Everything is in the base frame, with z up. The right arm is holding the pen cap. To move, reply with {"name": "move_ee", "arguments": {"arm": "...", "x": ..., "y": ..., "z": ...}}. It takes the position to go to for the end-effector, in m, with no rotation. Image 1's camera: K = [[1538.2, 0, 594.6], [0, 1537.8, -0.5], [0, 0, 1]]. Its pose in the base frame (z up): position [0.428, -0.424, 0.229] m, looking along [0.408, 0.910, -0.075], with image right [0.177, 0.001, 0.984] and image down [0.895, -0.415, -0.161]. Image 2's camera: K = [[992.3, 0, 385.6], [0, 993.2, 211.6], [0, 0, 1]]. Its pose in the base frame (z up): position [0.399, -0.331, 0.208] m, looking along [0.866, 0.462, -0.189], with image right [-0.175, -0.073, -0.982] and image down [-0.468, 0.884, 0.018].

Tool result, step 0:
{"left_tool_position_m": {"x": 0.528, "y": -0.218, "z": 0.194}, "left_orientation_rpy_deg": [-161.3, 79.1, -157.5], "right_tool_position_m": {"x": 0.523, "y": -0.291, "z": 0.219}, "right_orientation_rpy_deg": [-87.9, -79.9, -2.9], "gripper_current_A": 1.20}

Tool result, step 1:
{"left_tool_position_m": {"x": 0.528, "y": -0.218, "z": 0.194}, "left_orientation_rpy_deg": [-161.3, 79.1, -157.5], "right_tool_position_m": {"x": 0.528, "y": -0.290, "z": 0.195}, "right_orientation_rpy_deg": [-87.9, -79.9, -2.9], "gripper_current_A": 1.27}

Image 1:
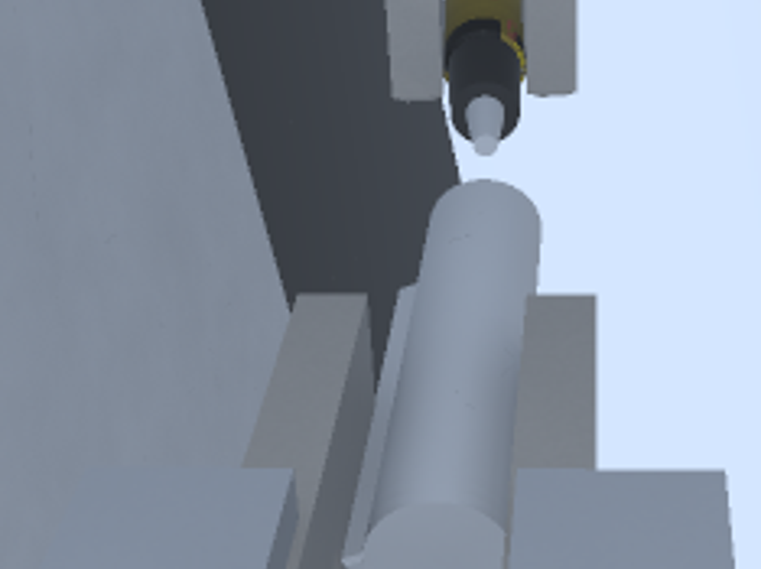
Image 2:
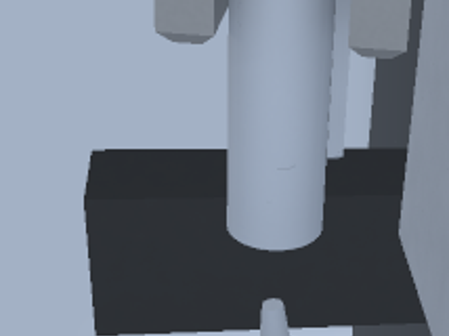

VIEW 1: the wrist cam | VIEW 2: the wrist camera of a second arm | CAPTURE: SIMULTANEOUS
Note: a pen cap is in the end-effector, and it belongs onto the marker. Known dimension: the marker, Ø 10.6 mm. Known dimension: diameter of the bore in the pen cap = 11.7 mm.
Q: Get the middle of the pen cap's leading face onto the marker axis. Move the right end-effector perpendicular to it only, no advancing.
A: {"name": "move_ee", "arguments": {"arm": "right", "x": 0.522, "y": -0.290, "z": 0.196}}

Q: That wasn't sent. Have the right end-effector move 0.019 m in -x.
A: {"name": "move_ee", "arguments": {"arm": "right", "x": 0.509, "y": -0.290, "z": 0.195}}
